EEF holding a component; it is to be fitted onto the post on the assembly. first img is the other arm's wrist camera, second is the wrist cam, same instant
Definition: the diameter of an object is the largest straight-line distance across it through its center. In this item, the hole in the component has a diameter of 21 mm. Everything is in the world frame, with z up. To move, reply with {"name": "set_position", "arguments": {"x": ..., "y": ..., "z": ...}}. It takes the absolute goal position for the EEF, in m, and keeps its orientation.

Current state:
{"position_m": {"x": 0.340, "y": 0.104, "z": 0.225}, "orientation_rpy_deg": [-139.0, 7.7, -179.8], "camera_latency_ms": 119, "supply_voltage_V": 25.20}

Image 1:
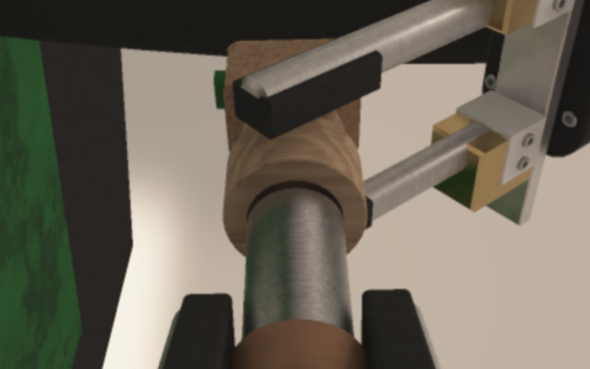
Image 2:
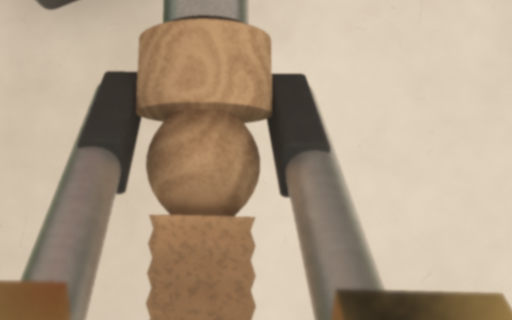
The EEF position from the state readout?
{"x": 0.340, "y": 0.104, "z": 0.225}
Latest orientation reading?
[-139.0, 7.7, -179.8]
